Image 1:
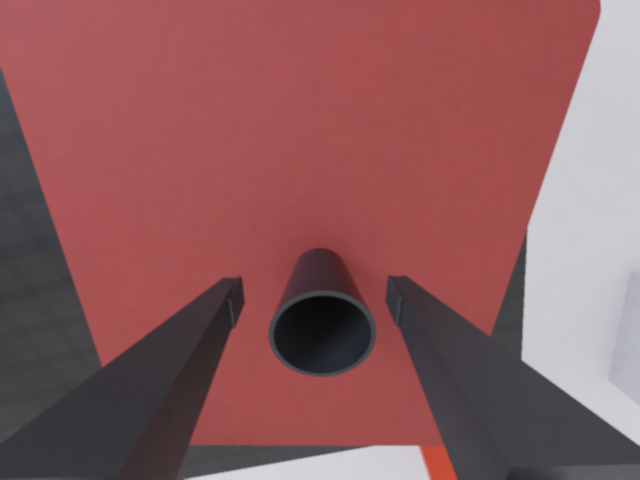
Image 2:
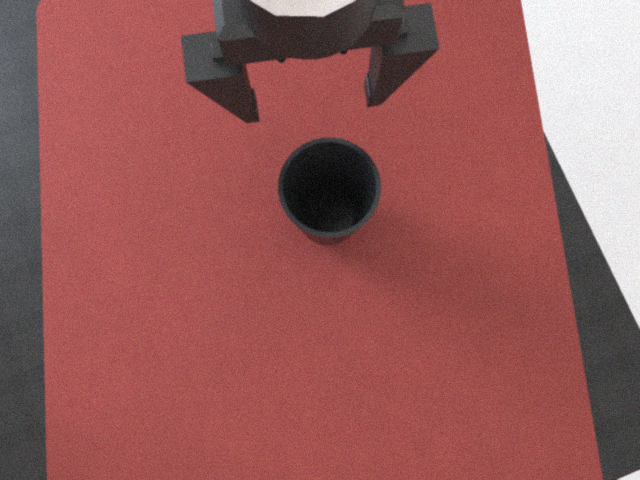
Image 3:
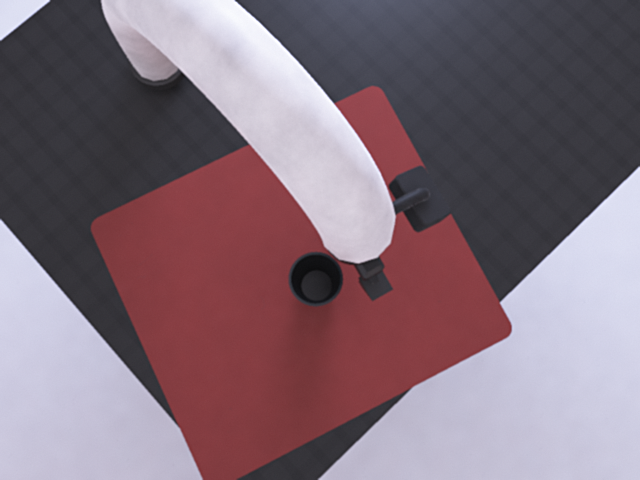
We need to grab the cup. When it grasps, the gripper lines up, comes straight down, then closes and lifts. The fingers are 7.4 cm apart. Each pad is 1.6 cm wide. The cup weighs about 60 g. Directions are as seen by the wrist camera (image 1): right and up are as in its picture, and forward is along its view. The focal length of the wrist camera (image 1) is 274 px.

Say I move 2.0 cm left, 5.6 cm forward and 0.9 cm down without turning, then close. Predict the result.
A finger hits the cup on the way in.

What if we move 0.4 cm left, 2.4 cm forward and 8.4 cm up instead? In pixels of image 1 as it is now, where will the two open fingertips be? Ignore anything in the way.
[248, 143] and [370, 143]

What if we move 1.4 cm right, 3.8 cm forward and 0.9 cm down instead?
[280, 292] and [392, 290]

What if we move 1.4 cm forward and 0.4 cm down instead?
[250, 291] and [380, 290]

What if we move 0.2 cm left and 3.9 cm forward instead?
[256, 278] and [368, 277]
